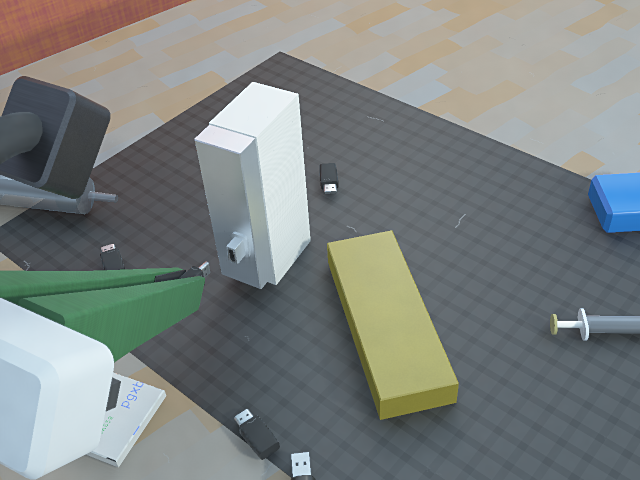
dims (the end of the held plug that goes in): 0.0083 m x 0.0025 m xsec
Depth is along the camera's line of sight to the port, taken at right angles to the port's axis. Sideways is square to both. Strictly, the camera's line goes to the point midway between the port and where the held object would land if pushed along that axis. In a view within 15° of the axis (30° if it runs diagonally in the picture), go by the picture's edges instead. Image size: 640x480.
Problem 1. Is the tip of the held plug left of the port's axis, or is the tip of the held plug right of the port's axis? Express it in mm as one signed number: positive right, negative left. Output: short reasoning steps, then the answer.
Tip at [208, 267], port at [231, 255]
Gap along the axis ≈ 10.7 mm
Pushed straight in, it lands at [219, 253]
Its miss has a component of 10.2 px left
Scale that way ≈ 1.93 px/mm
Offset = 10.2 / 1.93 = 5.3 mm
So: -5.3
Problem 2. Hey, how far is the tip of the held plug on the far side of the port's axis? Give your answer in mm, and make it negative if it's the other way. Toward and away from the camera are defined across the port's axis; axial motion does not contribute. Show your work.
Tip at [208, 267], port at [231, 255]
Gap along the axis ≈ 10.7 mm
Pushed straight in, it lands at [219, 253]
Its miss has a component of 6.6 px farther from the camera
Scale that way ≈ 1.04 px/mm
Offset = 6.6 / 1.04 = 6.3 mm
So: 6.3
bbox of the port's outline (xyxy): [228, 249, 234, 261]
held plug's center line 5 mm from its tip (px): [201, 272]
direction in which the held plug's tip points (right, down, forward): [0.57, -0.56, 0.60]
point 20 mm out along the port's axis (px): [209, 280]
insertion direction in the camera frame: [0.48, -0.63, 0.61]
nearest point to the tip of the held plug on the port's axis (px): [220, 268]
